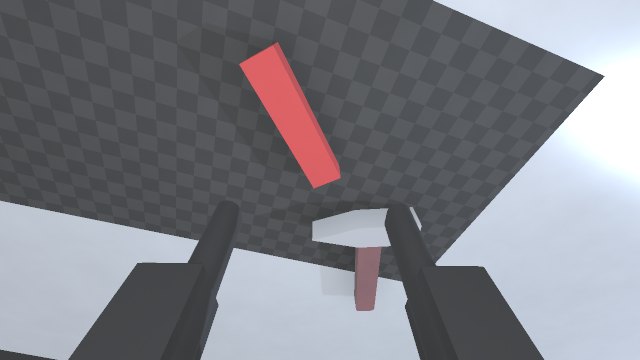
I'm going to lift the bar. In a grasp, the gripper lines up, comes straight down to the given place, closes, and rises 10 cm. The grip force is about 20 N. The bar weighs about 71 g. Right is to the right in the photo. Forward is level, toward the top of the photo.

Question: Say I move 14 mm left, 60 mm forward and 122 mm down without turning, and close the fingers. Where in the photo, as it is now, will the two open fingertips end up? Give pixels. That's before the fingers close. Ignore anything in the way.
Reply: [249, 38] and [340, 41]

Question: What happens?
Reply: A finger catches its edge, and pushes it aside.

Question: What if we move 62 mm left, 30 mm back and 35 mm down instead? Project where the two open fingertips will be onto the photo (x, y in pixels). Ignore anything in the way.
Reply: [166, 213] and [269, 214]

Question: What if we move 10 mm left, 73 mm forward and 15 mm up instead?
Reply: [132, 28] and [404, 36]

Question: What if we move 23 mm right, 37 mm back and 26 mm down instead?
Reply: [298, 231] and [403, 232]

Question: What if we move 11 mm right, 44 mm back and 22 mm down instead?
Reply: [280, 243] and [385, 245]

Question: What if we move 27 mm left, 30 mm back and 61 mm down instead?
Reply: [233, 188] and [324, 190]

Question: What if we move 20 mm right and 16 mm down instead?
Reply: [288, 192] and [416, 194]

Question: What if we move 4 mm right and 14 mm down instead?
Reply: [256, 195] and [386, 197]
